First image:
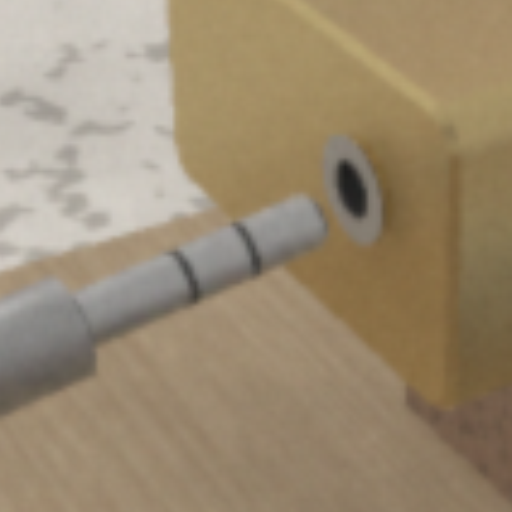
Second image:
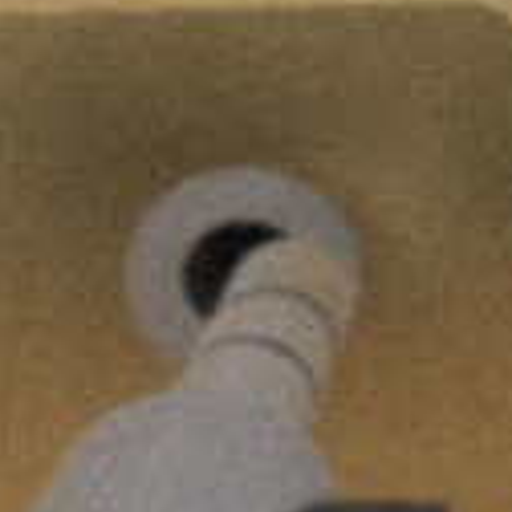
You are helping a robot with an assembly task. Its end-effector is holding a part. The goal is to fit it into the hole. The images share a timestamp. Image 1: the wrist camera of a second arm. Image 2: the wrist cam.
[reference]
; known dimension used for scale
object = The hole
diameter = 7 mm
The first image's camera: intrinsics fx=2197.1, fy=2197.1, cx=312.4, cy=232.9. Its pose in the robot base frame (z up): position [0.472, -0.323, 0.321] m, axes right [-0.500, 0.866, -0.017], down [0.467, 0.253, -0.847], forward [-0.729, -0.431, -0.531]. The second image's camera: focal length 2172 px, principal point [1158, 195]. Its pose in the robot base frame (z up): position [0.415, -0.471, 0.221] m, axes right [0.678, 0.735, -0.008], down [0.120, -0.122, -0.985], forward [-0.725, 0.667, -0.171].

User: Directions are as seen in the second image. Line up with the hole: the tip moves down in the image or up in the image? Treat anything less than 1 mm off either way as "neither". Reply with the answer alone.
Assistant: neither
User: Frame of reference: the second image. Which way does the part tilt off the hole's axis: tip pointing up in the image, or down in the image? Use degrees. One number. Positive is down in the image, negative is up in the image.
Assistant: -7
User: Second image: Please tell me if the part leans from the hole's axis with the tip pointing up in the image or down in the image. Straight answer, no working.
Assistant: up
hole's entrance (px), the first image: [351, 189]
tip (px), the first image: [317, 217]
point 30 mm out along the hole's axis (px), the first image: [109, 266]
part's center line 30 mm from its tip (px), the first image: [71, 326]
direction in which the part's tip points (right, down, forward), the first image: [0.85, -0.38, 0.36]
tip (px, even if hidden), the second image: [297, 289]
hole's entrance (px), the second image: [245, 277]
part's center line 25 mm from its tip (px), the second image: [217, 467]
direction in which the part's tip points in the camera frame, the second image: [-0.23, -0.28, 0.93]
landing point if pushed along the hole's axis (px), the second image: [314, 265]
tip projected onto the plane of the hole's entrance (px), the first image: [369, 201]
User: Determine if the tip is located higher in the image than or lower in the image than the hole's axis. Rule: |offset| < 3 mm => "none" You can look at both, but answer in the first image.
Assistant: none
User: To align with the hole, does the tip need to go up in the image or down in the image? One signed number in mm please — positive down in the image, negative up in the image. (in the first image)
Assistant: -1.8
